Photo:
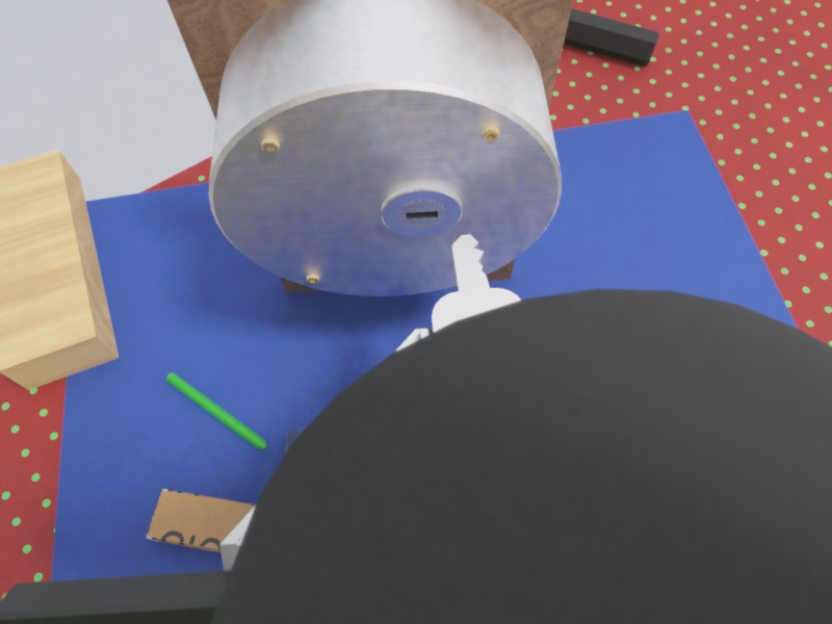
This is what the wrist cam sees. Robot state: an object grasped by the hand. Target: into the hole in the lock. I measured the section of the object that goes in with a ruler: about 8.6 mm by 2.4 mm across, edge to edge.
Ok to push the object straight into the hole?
No. Tilt the object's tail end 3° left, pivoting on its tip. Shift the object 12.1 mm left and 2.2 mm farther from the camera. Then slide it straight in.
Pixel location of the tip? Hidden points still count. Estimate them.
(465, 237)
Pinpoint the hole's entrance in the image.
(421, 215)
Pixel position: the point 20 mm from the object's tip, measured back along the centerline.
(475, 298)
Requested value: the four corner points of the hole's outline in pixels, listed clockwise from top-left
(405, 212), (437, 211), (437, 217), (406, 219)
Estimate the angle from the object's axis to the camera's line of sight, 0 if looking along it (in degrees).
57°
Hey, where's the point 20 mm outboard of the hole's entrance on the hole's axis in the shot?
(425, 273)
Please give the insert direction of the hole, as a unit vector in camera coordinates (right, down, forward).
[-0.05, -0.88, 0.46]
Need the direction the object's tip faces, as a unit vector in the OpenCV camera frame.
[-0.10, -0.88, 0.46]
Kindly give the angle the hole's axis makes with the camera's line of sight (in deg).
55°
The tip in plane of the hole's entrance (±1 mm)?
No
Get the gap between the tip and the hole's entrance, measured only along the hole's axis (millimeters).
10.6 mm
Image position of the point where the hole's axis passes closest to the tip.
(424, 245)
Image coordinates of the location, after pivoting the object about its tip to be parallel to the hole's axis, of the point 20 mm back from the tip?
(472, 299)
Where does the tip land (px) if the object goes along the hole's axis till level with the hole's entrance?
(462, 206)
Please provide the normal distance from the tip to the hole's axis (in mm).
12.3 mm
